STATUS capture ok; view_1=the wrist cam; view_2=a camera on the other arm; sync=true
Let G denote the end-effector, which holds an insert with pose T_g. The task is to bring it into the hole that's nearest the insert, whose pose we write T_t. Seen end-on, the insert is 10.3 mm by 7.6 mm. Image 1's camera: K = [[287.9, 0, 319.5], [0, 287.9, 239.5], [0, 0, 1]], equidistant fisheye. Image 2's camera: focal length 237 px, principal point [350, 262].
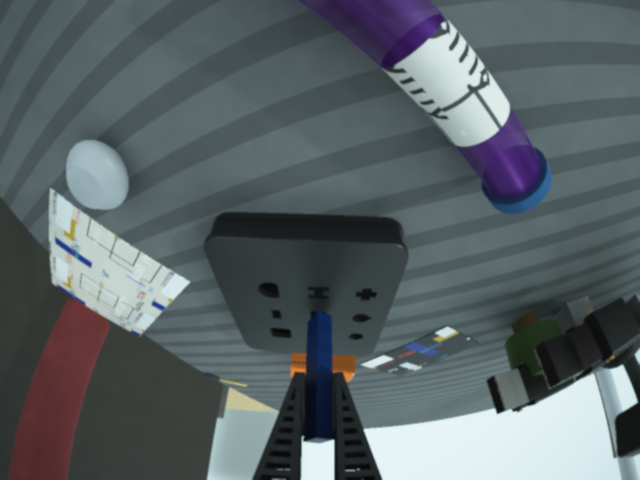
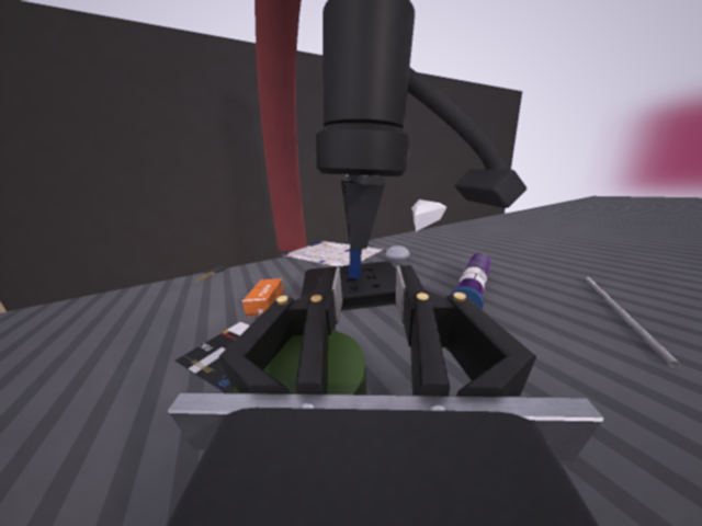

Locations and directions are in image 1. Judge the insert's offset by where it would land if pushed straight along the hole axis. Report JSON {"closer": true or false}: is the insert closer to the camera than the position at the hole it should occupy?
{"closer": true}
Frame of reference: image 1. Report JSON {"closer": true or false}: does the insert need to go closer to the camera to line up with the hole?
{"closer": false}
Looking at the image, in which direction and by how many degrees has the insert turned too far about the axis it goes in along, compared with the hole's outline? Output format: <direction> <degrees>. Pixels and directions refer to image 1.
clockwise 30
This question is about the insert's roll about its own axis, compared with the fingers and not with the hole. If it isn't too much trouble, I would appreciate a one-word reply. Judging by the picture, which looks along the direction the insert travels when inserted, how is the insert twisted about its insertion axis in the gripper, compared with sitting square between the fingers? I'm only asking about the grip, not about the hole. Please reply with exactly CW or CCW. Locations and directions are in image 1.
CW
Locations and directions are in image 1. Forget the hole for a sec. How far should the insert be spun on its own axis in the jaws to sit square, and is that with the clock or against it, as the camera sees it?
30 degrees against the clock
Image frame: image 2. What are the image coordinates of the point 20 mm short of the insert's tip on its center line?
[355, 259]
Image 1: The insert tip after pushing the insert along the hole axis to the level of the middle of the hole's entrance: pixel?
[319, 313]
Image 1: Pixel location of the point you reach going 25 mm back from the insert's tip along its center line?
[318, 363]
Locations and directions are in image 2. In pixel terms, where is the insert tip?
[354, 276]
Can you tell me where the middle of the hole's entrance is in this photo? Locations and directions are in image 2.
[351, 279]
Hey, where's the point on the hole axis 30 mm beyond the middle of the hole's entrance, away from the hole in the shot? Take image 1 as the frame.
[314, 372]
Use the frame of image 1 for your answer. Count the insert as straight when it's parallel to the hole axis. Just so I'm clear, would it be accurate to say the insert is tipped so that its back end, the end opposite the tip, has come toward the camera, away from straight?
Yes
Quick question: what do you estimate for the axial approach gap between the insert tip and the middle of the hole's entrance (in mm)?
2.9
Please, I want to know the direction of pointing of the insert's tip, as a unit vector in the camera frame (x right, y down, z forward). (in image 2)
[-0.03, 0.93, 0.36]
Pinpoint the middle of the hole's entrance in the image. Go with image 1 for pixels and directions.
[318, 316]
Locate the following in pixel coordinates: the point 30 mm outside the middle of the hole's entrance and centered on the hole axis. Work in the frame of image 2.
[349, 252]
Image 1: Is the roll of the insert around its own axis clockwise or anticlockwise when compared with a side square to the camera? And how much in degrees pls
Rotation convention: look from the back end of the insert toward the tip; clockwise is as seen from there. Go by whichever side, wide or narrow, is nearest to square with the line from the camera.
30° clockwise
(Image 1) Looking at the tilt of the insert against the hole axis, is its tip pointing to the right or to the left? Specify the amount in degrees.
2° left
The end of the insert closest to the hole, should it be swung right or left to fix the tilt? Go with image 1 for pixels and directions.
It should be swung right.
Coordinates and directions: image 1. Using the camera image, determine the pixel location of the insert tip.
[319, 318]
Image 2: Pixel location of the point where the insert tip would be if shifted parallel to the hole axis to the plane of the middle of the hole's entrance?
[354, 279]
